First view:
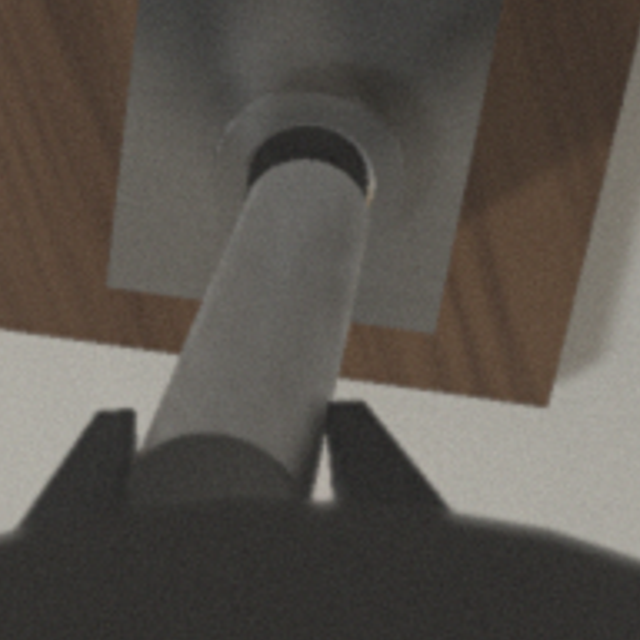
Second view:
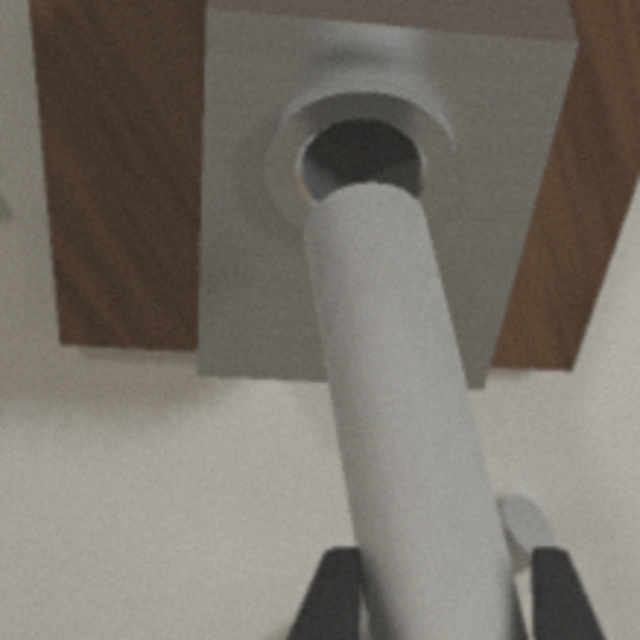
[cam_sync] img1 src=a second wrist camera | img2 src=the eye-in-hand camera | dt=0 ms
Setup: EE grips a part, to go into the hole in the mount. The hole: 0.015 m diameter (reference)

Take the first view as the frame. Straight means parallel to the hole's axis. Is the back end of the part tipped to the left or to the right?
left
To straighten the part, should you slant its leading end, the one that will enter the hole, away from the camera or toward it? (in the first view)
toward
